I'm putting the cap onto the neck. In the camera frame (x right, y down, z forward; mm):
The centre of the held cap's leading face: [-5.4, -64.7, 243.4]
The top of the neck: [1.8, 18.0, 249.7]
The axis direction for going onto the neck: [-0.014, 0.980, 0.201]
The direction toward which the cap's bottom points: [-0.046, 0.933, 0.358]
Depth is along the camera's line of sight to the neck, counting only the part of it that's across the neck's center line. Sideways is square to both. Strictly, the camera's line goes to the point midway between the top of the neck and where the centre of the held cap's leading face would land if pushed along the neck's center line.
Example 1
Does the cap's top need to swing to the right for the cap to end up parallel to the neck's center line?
No

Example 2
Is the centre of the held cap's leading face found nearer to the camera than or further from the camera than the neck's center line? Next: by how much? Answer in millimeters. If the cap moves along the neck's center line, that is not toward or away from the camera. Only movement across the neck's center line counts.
Further, 10.5 mm

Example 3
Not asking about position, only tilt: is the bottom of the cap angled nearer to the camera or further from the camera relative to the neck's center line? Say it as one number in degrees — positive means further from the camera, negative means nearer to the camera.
9

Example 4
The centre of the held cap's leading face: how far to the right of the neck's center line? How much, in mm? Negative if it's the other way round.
-8.3
